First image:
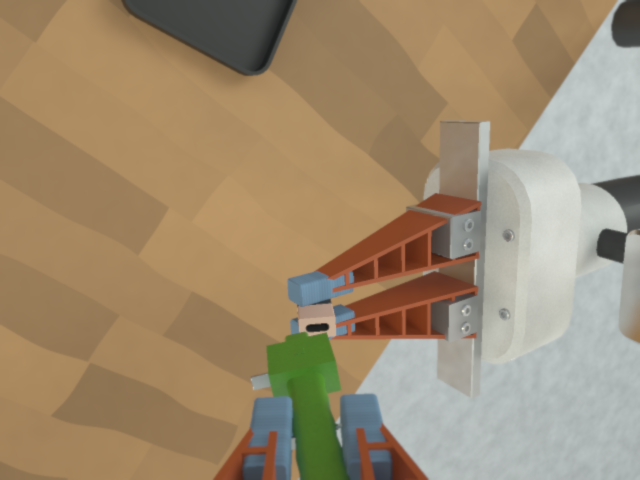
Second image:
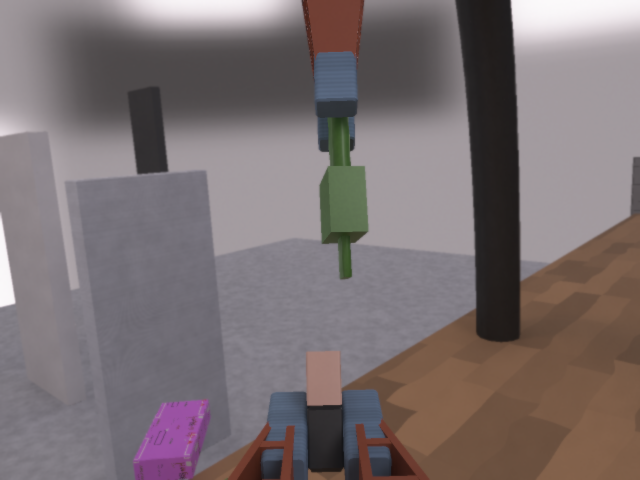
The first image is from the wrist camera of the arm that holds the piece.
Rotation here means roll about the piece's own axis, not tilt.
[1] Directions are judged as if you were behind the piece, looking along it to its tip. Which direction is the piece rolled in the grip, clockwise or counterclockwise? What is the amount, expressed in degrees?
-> 8.7° counterclockwise
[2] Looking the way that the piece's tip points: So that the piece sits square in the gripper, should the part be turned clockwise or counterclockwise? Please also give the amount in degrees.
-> 8.7° clockwise
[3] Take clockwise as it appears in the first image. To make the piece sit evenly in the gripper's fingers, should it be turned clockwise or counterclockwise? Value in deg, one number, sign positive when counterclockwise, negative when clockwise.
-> -8.7
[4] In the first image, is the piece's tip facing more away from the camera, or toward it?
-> Away
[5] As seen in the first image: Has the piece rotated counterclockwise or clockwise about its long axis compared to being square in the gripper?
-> Counterclockwise
